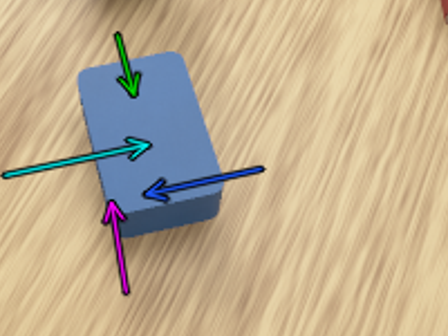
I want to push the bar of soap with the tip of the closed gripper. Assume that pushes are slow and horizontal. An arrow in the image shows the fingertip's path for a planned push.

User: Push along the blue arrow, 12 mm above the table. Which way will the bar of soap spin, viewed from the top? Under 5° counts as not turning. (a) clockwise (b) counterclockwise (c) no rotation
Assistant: a
